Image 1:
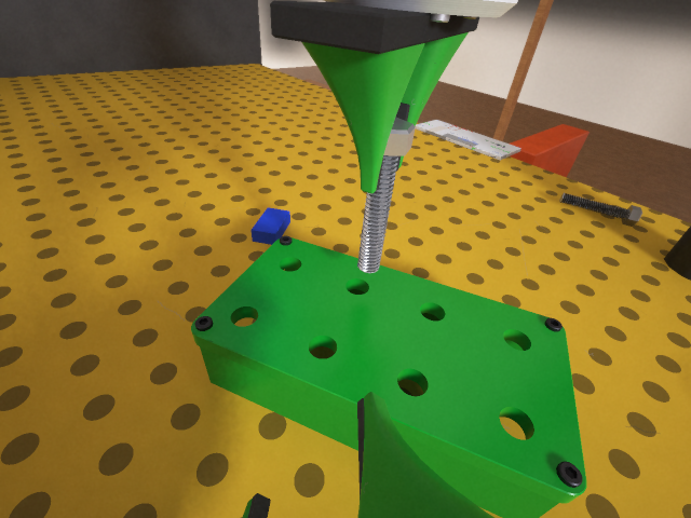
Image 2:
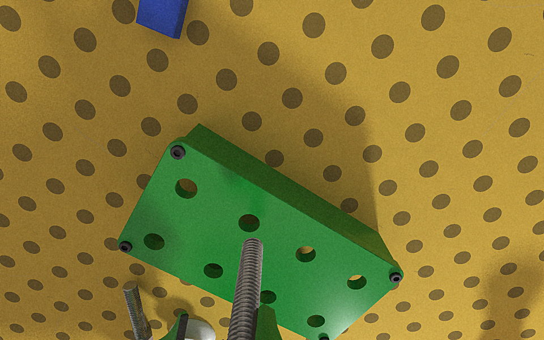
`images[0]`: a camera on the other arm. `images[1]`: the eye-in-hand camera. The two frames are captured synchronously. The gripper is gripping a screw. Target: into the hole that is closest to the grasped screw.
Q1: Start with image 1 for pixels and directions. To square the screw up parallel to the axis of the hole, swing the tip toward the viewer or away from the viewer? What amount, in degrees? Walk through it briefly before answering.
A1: Tip at [368, 266]
50 mm back along its center line: [384, 159]
If it were straight, that would be at [384, 159]
The difference has a component of 0.0 px away from the viewer
At about 1.08 px/mm, that's 0.0 / 1.08 = 0.0 mm
Its rear end leans asin(0.0 / 50) = 0° that way
Answer: 0 degrees
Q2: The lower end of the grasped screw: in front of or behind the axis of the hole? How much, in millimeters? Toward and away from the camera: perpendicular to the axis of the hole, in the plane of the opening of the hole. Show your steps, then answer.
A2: Image 1: tip at [368, 266], hole at [357, 286]
Image 2: tip at [252, 245], hole at [249, 223]
Let g be the gap along the axis, d the offset away from image 1's camera, and s the offset to the right in image 1
s ≈ 3.7 mm
In image 1 it looks 9.3 mm out along the axis: 0.73 g + 0.68 d - 0.01 s = 9.3
In image 2 it looks 9.8 mm out along the axis: 0.57 g - 0.81 d + 0.14 s = 9.8
Solving: g = 14.2 mm, d = -1.5 mm
Answer: 1.5 mm in front
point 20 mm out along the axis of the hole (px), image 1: [361, 253]
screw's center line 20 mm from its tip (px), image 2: [249, 276]
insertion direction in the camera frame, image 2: [0.01, -0.40, 0.92]
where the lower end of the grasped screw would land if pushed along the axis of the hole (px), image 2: [255, 227]
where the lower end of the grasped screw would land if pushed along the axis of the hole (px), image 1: [364, 289]
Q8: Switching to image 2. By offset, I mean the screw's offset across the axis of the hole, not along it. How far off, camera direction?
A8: 2.1 mm too far from the camera.
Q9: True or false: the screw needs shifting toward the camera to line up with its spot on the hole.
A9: True
